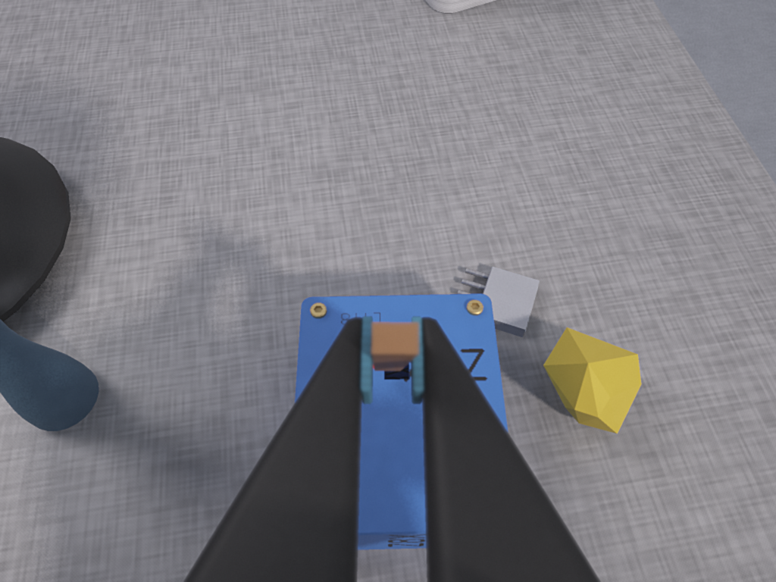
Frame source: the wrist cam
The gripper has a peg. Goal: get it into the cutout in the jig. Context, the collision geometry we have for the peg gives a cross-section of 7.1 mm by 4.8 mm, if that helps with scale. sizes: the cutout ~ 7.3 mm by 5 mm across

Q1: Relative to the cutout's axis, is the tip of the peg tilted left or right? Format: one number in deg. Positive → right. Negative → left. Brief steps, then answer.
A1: Tip at [387, 362]
50 mm back along its center line: [391, 348]
If it were straight, that would be at [385, 261]
The difference has a component of 6.3 px right
At about 5.13 px/mm, that's 6.3 / 5.13 = 1.2 mm
Its back end leans asin(1.2 / 50) = 1° that way, so its tip points left
Answer: -1
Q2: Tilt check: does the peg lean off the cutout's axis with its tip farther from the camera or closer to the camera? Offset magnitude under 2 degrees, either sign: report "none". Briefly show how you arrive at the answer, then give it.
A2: Tip at [387, 362]
50 mm back along its center line: [391, 348]
If it were straight, that would be at [385, 261]
The difference has a component of 78.9 px closer to the camera
At about 4.47 px/mm, that's 78.9 / 4.47 = 17.7 mm
Its back end leans asin(17.7 / 50) = 21° that way, so its tip points farther from the camera
Answer: Farther
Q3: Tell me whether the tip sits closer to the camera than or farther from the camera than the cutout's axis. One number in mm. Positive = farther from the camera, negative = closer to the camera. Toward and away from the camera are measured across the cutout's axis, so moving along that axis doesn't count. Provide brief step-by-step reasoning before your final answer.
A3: Tip at [387, 362], cutout at [396, 371]
Gap along the axis ≈ 7.0 mm
Pushed straight in, it lands at [387, 371]
Its miss has a component of 0.6 px closer to the camera
Scale that way ≈ 3.26 px/mm
Offset = 0.6 / 3.26 = 0.2 mm
Answer: -0.2
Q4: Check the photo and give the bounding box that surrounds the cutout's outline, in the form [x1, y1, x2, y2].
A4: [383, 362, 409, 379]
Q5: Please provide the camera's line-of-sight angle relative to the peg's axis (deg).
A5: 3 degrees
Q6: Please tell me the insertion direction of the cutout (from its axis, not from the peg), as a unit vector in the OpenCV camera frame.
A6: [0.00, 0.51, 0.86]
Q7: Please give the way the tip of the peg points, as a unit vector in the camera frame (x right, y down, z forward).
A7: [-0.02, 0.17, 0.98]
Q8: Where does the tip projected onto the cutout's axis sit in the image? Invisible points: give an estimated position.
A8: [397, 361]
